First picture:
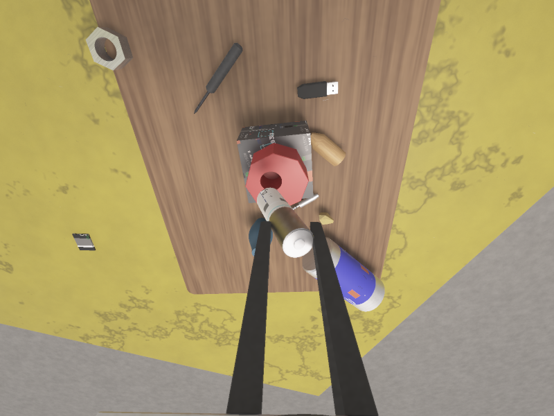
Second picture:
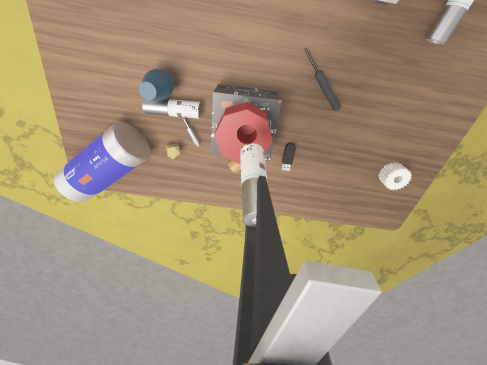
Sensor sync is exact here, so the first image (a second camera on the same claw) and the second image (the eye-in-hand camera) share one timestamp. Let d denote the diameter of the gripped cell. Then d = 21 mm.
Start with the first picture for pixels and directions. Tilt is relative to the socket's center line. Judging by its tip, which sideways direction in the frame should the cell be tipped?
Right
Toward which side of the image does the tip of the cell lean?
Left
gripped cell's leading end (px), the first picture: (268, 199)
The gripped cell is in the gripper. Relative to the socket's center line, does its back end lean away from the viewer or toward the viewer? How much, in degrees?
8° toward
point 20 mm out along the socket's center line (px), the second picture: (246, 141)
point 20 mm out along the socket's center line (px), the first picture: (270, 191)
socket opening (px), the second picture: (246, 134)
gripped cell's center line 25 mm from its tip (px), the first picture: (277, 211)
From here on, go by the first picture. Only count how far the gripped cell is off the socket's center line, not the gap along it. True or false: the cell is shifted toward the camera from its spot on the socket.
True
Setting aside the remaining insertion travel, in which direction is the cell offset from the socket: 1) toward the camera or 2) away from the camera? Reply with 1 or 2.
1
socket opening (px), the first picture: (271, 181)
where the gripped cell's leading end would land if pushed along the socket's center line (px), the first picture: (270, 177)
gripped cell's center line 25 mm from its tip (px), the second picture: (253, 172)
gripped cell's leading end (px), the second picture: (251, 151)
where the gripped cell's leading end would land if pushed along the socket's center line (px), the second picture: (251, 134)
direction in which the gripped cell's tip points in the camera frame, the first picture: [-0.29, -0.40, 0.87]
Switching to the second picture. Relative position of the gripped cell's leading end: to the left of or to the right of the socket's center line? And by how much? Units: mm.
5 mm right
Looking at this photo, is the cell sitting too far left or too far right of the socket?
It's sitting too far right.
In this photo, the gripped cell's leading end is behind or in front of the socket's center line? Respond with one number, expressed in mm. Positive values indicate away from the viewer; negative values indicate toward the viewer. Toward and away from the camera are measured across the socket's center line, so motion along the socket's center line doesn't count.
1
